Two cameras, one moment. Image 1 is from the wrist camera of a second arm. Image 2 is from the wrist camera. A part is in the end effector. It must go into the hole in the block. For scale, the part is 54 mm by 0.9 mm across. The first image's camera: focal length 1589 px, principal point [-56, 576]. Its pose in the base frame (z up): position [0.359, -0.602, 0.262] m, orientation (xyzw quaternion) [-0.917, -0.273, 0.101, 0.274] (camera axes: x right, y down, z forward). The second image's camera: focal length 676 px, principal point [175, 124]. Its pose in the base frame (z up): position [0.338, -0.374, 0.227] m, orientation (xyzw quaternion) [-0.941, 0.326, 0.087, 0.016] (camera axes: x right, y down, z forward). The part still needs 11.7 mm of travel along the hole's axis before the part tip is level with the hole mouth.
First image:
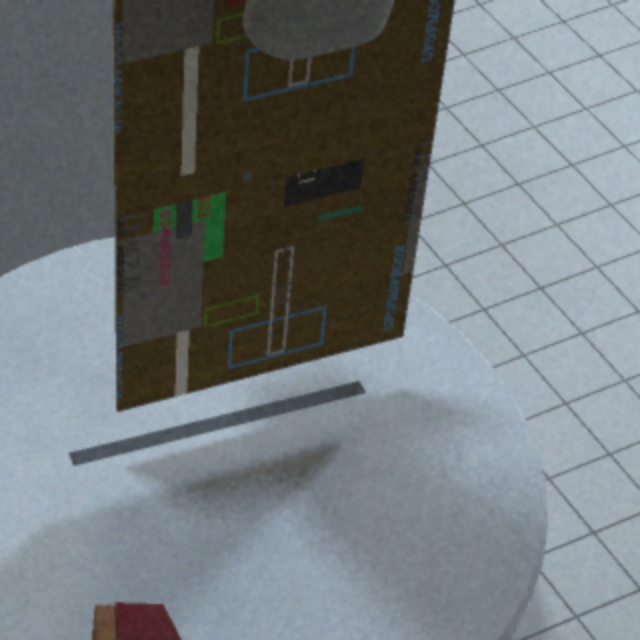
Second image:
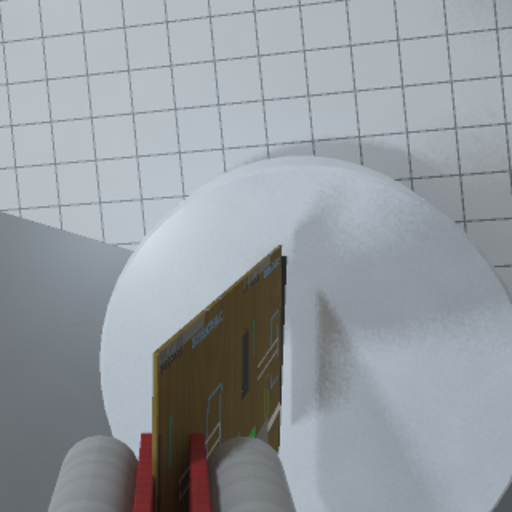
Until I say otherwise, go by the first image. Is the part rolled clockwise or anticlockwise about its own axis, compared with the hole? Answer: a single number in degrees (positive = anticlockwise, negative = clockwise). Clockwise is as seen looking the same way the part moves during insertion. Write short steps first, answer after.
Across its tip, its midline runs from [124, 409] to [394, 338]
Matched to the hole, that would run from [123, 407] to [396, 340]
So it's rolled about 2° anticlockwise
Final answer: 2

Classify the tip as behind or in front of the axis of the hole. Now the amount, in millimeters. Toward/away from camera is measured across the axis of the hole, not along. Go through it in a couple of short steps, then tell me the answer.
The first image: tip at [261, 373], hole at [218, 422]
The second image: tip at [279, 347], hole at [277, 355]
Let g be the gap along the axis, d the offset away from the first image's camera, and s the offset to the right in the first image
s ≈ 5.8 mm
In the first image it looks 9.6 mm out along the axis: 0.64 g + 0.77 d - 0.01 s = 9.6
In the second image it looks 0.3 mm across the axis (right is positive): -0.88 d + 0.47 s = 0.3
Solving: g = 11.8 mm, d = 2.8 mm
Final answer: Behind, 2.8 mm

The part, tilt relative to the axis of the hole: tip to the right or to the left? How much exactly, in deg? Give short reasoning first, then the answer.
Tip at [261, 373]
50 mm back along its center line: [281, 115]
If it were straight, that would be at [305, 151]
The difference has a component of 30.0 px to the left
At about 6.72 px/mm, that's 30.0 / 6.72 = 4.5 mm
Its tail end leans asin(4.5 / 50) = 5° that way, so its tip points to the right
Final answer: Right, 5°

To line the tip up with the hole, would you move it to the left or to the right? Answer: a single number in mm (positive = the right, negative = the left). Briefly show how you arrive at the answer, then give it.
Tip at [261, 373], hole at [218, 422]
Gap along the axis ≈ 11.7 mm
Pushed straight in, it lands at [253, 416]
Its miss has a component of 32.7 px to the right
Scale that way ≈ 5.59 px/mm
Offset = 32.7 / 5.59 = 5.8 mm
Final answer: -5.8

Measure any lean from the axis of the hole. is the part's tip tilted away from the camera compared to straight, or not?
no

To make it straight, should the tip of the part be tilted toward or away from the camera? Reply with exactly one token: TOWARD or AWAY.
AWAY
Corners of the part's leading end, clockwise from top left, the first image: [123, 408], [393, 337], [396, 339], [125, 411]
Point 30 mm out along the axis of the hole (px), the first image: [238, 307]
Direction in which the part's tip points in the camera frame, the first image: [0.08, 0.70, 0.71]
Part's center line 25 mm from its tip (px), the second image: [256, 382]
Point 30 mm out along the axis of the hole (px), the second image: [274, 400]
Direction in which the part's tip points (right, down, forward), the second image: [0.35, -0.01, 0.93]
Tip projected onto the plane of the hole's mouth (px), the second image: [280, 332]

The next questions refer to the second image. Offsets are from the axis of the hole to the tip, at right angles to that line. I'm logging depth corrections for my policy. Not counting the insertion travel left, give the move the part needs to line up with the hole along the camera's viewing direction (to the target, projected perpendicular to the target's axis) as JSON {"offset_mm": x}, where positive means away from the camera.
{"offset_mm": 6.5}

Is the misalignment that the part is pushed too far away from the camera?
No
